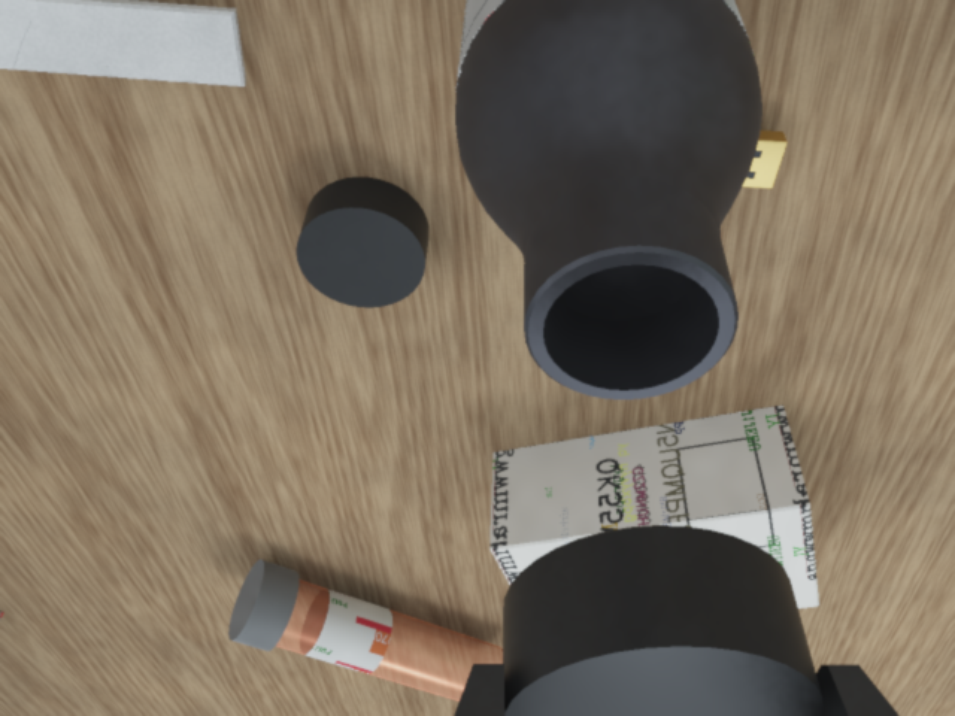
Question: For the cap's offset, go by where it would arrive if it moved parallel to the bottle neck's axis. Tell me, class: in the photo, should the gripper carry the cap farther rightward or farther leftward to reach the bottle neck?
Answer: It should carry it farther rightward.

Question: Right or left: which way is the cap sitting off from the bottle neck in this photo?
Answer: left

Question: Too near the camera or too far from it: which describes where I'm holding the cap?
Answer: Too far from it.

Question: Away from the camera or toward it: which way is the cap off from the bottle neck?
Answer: away

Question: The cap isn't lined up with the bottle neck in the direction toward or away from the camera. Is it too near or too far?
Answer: Too far

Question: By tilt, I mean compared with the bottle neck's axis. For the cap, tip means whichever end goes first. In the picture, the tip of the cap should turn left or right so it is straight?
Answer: right

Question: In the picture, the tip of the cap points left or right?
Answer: left
